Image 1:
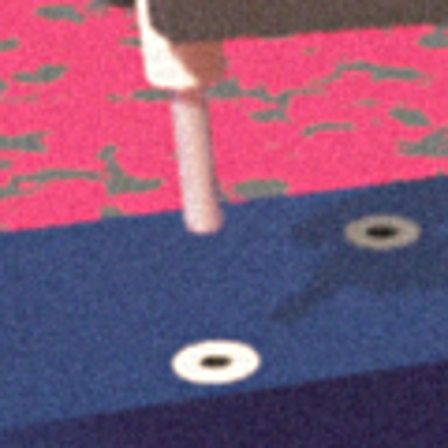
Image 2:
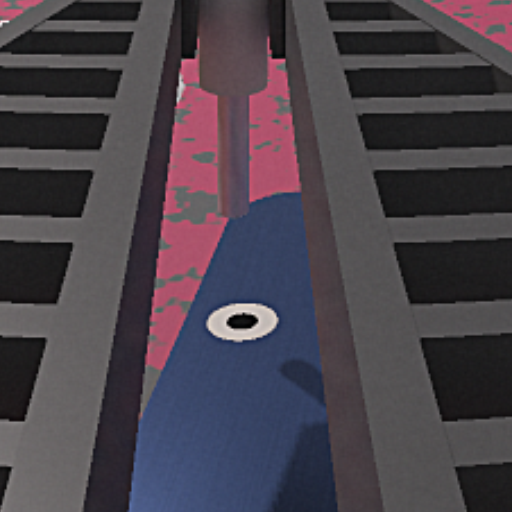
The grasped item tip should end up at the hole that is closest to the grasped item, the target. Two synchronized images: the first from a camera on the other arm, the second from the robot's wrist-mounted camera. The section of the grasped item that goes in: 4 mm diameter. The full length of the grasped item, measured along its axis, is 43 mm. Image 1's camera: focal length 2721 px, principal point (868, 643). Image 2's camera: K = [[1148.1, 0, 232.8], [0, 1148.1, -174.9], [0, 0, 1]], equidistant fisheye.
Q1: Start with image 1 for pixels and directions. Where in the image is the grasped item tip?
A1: (205, 229)

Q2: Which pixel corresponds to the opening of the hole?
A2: (215, 362)

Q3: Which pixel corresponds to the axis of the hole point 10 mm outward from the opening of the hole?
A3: (209, 284)

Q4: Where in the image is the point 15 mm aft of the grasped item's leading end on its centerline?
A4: (190, 101)

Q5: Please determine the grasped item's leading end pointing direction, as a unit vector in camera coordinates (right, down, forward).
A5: [-0.01, 0.87, 0.50]

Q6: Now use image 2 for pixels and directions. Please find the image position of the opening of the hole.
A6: (242, 321)

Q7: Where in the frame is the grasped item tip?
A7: (233, 213)

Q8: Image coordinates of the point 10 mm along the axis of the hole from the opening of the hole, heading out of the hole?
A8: (236, 258)

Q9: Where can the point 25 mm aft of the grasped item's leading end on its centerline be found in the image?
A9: (233, 30)

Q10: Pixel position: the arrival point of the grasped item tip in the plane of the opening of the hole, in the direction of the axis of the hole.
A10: (242, 322)

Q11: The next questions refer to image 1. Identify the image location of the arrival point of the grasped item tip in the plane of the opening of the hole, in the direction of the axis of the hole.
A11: (216, 362)

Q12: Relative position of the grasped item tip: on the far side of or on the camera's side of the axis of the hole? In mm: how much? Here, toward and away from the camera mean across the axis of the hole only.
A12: 0.0 mm

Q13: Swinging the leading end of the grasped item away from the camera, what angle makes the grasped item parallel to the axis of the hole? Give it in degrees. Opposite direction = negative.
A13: 4

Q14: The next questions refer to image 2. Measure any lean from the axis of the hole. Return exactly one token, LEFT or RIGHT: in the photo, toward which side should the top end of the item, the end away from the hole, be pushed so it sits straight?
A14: LEFT

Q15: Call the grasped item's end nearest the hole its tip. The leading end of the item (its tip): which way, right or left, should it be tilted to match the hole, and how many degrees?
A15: Right, 4°

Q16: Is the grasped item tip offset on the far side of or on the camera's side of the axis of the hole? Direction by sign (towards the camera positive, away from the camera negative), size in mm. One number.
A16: 0.1
